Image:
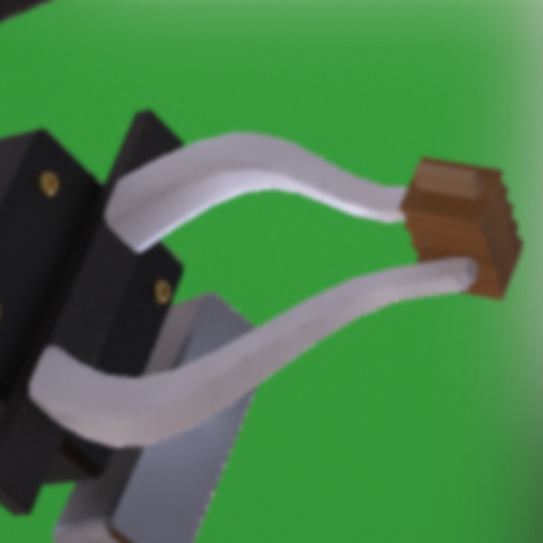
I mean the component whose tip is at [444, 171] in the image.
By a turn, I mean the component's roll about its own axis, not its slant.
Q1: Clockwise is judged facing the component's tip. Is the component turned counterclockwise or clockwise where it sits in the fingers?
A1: Clockwise

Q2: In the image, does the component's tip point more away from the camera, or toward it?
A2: Toward

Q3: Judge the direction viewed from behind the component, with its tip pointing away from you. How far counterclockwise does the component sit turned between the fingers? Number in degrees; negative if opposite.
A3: 7

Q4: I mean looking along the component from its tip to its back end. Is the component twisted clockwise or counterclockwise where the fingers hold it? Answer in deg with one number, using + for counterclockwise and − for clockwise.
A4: -7
